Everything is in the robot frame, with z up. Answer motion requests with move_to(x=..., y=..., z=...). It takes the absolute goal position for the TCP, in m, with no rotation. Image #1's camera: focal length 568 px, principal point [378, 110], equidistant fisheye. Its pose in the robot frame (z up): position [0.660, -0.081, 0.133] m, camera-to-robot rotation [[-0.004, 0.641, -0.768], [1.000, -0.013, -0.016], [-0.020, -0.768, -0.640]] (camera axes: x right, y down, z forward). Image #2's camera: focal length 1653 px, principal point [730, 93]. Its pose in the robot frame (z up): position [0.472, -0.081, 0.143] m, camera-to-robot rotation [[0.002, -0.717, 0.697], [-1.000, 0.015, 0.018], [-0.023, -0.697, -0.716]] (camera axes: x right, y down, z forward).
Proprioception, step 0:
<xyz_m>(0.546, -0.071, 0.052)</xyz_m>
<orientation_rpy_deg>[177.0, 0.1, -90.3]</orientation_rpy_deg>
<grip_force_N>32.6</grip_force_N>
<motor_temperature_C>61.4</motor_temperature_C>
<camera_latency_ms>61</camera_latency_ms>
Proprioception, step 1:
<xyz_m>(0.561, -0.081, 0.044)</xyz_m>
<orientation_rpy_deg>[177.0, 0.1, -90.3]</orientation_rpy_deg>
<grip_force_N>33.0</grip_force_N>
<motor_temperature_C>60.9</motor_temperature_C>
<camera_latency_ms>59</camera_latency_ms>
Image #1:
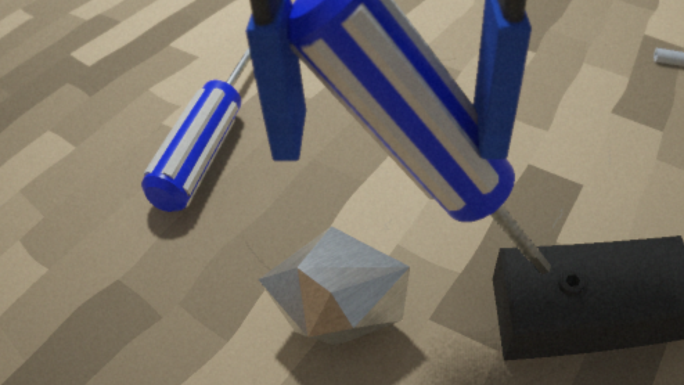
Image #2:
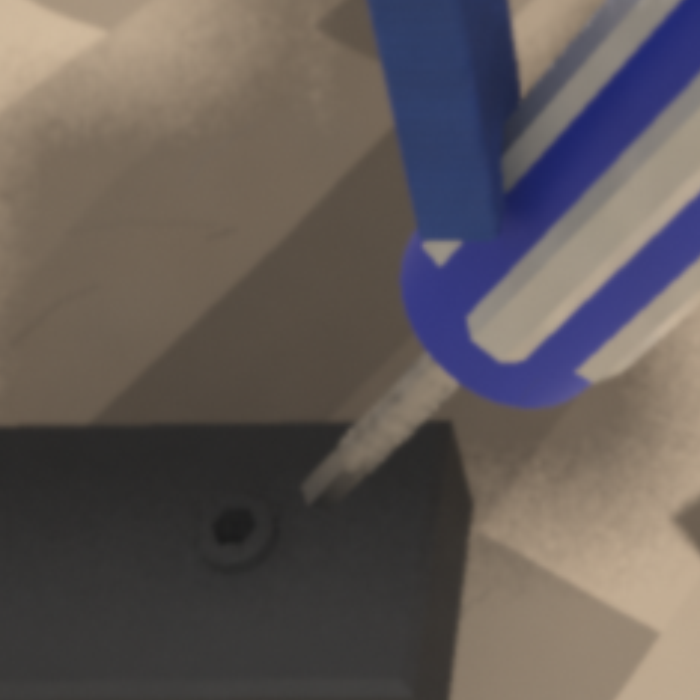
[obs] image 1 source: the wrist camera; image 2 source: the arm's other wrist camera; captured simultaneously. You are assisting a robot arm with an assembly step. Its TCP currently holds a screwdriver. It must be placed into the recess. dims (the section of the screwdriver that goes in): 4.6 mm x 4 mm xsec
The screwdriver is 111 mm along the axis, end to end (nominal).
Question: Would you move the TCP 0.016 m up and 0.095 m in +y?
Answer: move_to(x=0.561, y=0.014, z=0.060)
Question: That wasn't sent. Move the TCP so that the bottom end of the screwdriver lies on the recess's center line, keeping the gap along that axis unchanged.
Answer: move_to(x=0.561, y=-0.070, z=0.044)
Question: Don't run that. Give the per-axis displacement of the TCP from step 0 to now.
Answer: (0.015, -0.010, -0.008)
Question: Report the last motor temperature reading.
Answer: 60.9 C
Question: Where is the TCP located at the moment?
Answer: (0.561, -0.081, 0.044)
